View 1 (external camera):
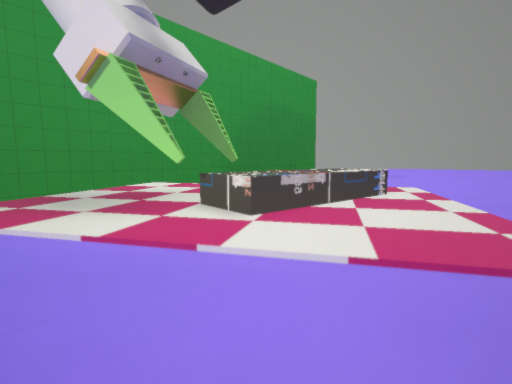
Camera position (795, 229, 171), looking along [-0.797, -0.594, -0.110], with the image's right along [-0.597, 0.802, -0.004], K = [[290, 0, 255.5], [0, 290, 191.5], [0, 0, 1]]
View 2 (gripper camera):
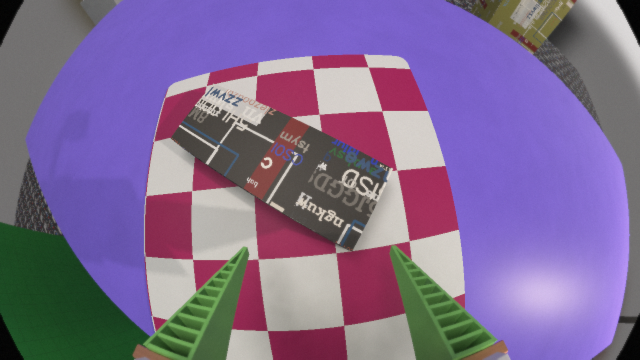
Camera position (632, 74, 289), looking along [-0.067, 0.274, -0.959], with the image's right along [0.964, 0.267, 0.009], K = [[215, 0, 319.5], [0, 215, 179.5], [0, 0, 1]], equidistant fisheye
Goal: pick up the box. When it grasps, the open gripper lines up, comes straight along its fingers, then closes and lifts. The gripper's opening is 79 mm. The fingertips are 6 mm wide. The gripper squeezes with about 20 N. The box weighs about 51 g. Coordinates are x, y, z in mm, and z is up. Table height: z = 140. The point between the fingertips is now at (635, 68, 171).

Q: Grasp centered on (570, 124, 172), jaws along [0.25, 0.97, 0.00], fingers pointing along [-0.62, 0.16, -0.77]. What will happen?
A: The fingers miss it, and close on air.
